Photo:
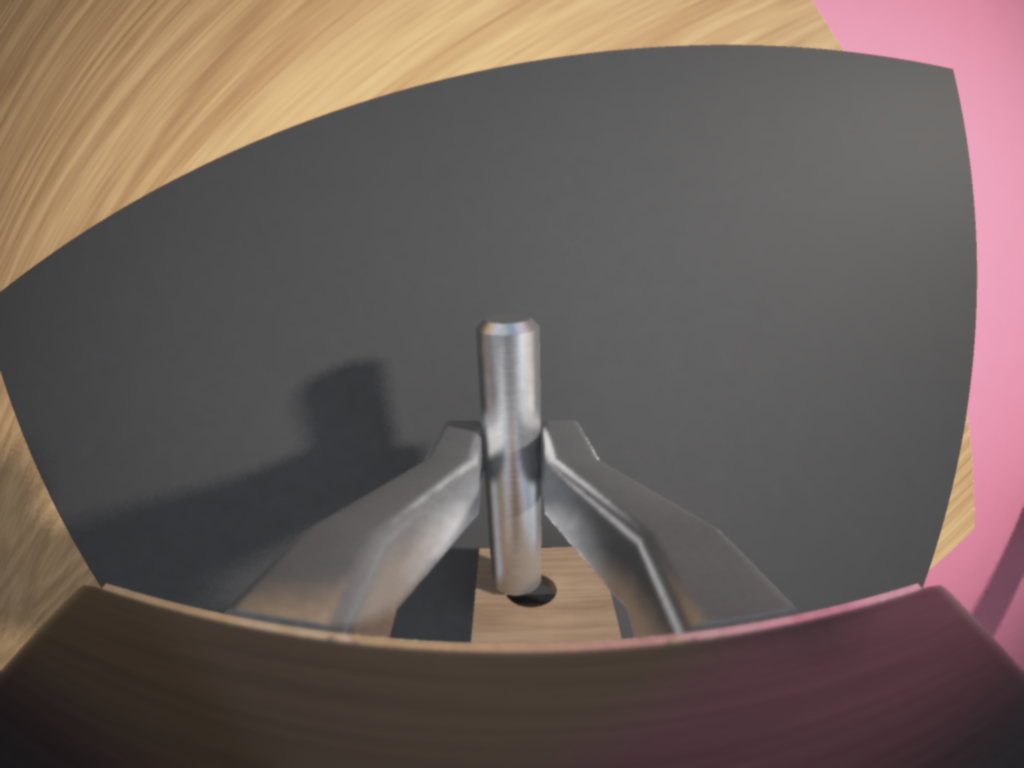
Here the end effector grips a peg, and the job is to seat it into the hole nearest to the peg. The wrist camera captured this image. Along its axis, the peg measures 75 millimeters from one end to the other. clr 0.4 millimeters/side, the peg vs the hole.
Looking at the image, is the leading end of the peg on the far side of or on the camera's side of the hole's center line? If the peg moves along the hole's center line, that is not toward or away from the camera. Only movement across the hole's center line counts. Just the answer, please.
far side

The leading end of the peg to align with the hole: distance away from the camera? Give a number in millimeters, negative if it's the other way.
-2.4

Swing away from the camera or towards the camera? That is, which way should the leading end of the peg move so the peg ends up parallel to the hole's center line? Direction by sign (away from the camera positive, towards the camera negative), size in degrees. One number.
-2

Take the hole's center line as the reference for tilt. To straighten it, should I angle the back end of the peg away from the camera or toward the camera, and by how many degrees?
Away from the camera, 2 degrees

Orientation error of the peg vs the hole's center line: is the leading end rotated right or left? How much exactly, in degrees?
1° right

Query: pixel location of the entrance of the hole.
[530, 589]

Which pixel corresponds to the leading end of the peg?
[516, 583]

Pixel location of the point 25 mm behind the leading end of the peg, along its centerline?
[514, 512]

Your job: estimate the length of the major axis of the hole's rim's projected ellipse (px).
52

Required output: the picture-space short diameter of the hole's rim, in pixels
34

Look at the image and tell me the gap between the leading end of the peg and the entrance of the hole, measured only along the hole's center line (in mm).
0.3

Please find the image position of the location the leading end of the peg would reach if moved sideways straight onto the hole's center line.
[530, 588]

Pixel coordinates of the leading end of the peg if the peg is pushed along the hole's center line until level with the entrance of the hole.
[516, 584]

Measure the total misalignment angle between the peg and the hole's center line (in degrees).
2
